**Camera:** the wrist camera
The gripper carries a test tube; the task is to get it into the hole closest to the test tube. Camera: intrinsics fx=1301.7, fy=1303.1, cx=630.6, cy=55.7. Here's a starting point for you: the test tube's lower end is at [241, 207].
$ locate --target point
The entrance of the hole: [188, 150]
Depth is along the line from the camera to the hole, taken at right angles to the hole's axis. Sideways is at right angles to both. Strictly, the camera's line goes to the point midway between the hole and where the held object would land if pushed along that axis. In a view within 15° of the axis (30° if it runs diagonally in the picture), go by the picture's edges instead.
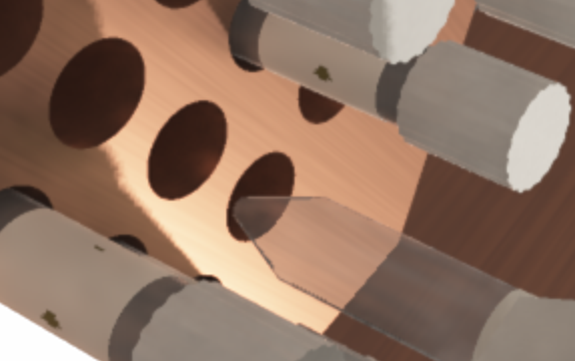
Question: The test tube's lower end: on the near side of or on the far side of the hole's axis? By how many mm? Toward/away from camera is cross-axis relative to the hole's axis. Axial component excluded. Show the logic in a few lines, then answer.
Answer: Tip at [241, 207], hole at [188, 150]
Gap along the axis ≈ 9.4 mm
Pushed straight in, it lands at [163, 169]
Its miss has a component of 12.2 px to the near side
Scale that way ≈ 6.95 px/mm
Offset = 12.2 / 6.95 = 1.8 mm
Final answer: near side, 1.8 mm

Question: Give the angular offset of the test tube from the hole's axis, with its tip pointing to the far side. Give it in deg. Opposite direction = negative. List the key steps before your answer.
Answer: If it were straight, the test tube would be seen about 55° from end-on
It's seen about 57° from end-on
Its back end leans 57 - 55 = 2° to the far side, so its tip points to the near side
Final answer: -2

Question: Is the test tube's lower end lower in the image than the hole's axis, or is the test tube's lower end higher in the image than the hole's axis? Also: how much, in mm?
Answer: lower, 2.5 mm
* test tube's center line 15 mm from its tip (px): [376, 274]
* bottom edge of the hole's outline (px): [161, 198]
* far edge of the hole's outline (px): [217, 165]
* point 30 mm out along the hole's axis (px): [450, 276]
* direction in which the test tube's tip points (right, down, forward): [-0.87, -0.34, 0.35]
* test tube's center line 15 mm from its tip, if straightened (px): [374, 273]
